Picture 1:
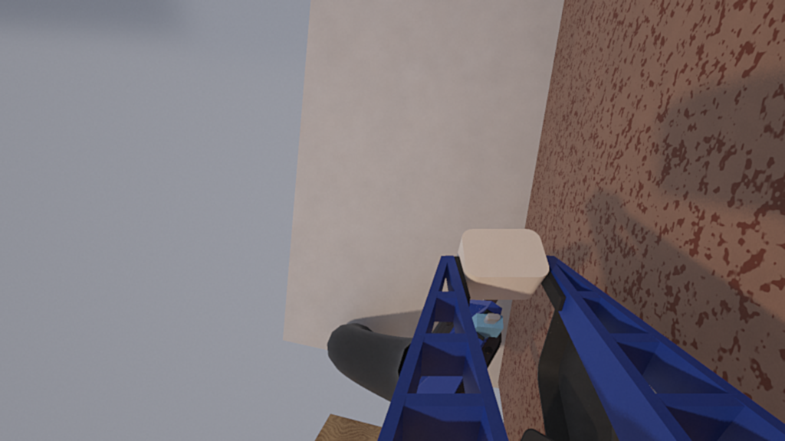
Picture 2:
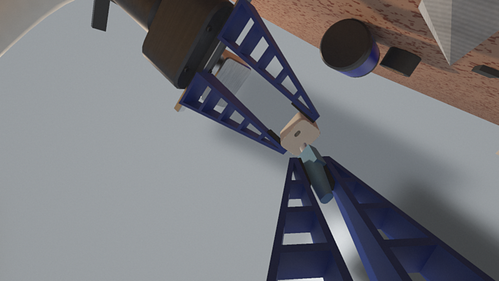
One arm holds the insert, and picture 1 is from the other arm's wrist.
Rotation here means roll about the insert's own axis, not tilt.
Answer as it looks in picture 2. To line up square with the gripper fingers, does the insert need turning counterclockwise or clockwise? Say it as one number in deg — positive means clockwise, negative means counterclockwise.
-31
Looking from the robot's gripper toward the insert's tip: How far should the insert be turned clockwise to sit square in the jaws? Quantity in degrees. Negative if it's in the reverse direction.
-31
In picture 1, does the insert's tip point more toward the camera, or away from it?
toward
